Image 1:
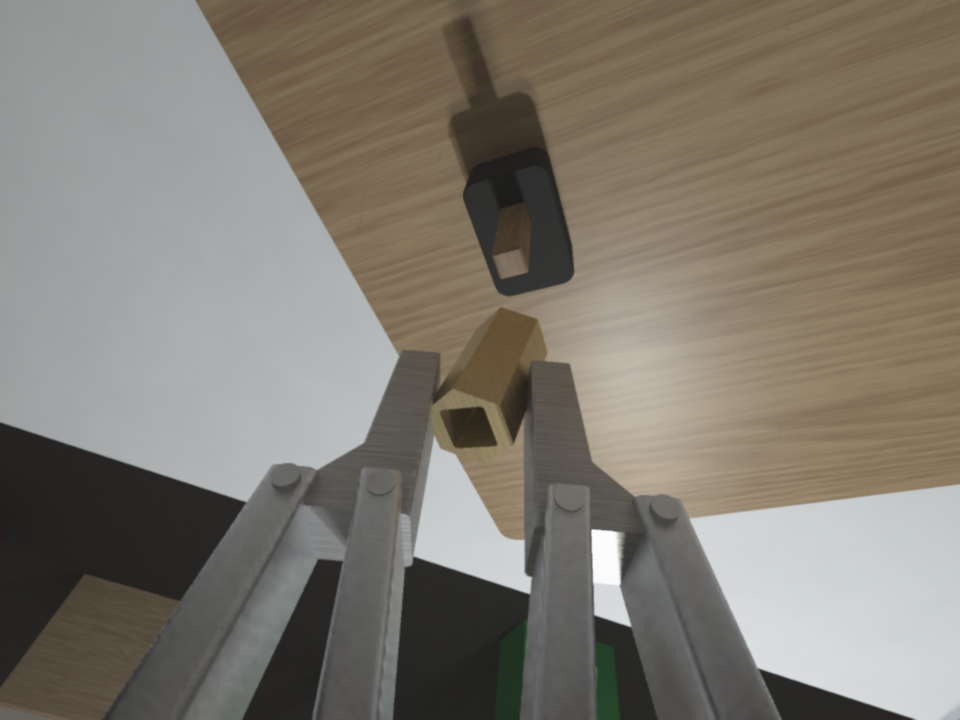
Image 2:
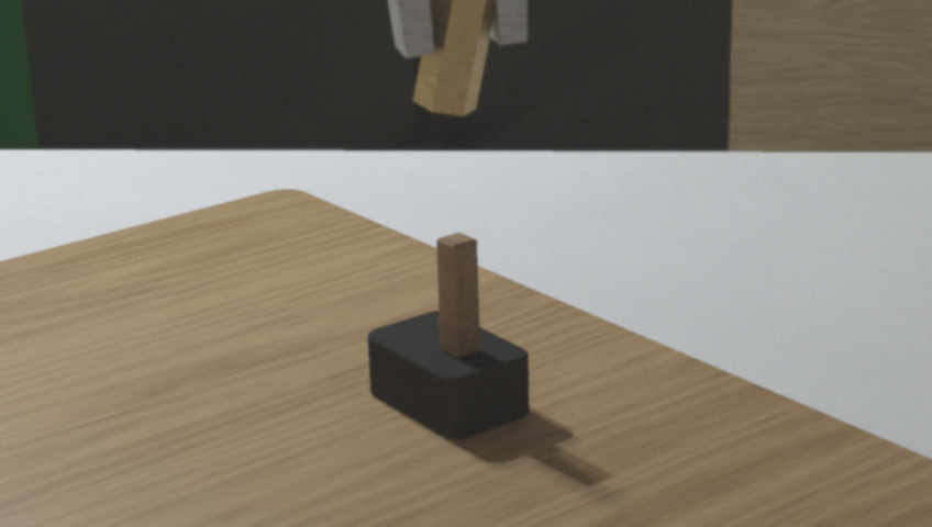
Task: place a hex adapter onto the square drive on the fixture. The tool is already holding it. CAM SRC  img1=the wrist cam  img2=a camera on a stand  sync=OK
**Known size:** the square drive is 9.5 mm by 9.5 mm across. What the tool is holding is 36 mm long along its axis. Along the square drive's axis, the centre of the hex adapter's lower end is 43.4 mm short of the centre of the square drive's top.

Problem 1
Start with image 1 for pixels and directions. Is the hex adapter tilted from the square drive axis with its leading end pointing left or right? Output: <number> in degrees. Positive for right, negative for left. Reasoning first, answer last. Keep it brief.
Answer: Leading end at (512, 339)
30 mm back along its center line: (476, 411)
If it were straight, that would be at (504, 423)
The difference has a component of 28.5 px left
At about 4.82 px/mm, that's 28.5 / 4.82 = 5.9 mm
Its back end leans asin(5.9 / 30) = 11° that way, so its leading end points right
Answer: 11
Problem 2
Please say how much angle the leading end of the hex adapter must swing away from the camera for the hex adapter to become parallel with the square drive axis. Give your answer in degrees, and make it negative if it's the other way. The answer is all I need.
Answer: -4
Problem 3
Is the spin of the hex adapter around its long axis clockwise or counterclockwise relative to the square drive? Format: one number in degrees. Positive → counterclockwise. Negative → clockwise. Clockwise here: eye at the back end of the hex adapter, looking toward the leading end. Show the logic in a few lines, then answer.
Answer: Across its leading end, its midline runs from (482, 344) to (543, 335)
Matched to the square drive, that would run from (482, 343) to (543, 335)
So it's rolled about 1° counterclockwise
Answer: 1
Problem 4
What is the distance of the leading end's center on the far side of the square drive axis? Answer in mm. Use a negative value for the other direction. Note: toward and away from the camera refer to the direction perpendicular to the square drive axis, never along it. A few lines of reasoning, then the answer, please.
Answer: Image 1: leading end at (512, 339), square drive at (510, 263)
Image 2: leading end at (444, 105), square drive at (456, 238)
Let g be the gap along the axis, d the offset away from image 1's camera, and s the offset to the right in image 1
s ≈ 2.9 mm
In image 1 it looks 18.7 mm out along the axis: 0.46 g + 0.89 d - 0.02 s = 18.7
In image 2 it looks 40.0 mm out along the axis: 0.94 g + 0.34 d - 0.08 s = 40.0
Solving: g = 43.3 mm, d = -1.3 mm
Answer: -1.3
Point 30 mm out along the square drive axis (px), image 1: (503, 314)
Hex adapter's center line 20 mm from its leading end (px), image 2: (456, 41)
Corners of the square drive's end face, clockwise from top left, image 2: (438, 237), (459, 232), (475, 238), (453, 244)
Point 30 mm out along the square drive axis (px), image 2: (453, 145)
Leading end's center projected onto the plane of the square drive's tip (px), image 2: (448, 241)
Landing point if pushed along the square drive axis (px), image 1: (519, 260)
